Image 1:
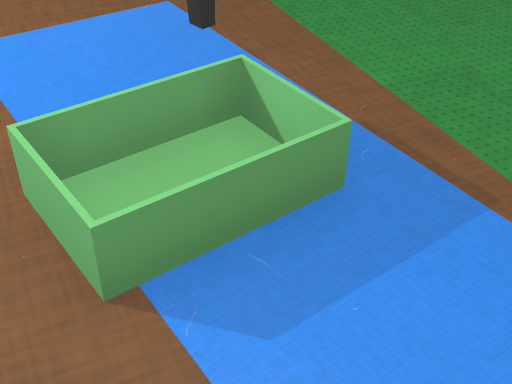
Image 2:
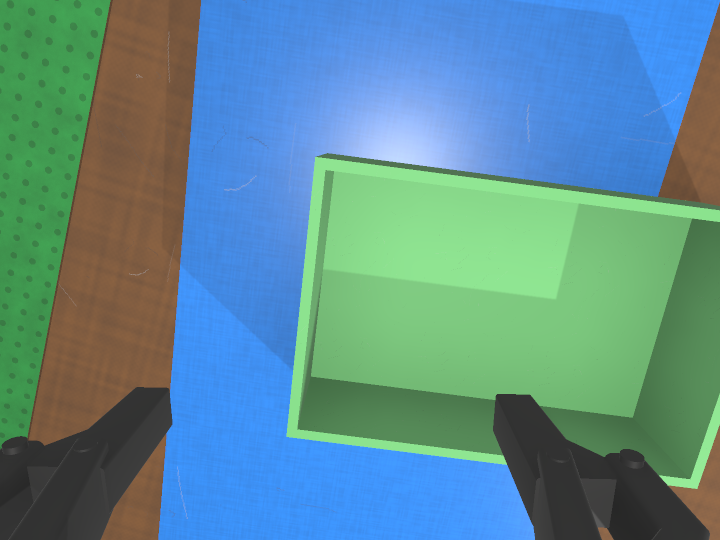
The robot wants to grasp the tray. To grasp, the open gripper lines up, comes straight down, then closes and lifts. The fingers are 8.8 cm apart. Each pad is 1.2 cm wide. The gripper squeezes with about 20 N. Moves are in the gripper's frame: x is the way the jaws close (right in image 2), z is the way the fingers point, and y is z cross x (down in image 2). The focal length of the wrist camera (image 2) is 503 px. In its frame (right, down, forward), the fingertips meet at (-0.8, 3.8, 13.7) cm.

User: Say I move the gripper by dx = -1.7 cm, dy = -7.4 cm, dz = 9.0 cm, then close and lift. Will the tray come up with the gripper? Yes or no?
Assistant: No

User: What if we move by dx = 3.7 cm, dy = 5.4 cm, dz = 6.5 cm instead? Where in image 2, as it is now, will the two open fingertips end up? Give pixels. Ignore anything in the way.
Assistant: (326, 443) and (535, 448)

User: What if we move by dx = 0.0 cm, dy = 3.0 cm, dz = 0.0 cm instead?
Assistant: (179, 499) and (486, 506)

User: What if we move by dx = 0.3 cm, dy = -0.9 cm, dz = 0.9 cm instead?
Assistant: (192, 362) and (501, 368)

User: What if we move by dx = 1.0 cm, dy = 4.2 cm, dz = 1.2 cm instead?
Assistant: (228, 507) and (507, 514)

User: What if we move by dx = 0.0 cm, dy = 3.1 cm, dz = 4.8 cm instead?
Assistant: (226, 414) and (458, 418)

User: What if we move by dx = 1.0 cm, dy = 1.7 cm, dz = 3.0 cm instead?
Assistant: (240, 407) and (500, 412)
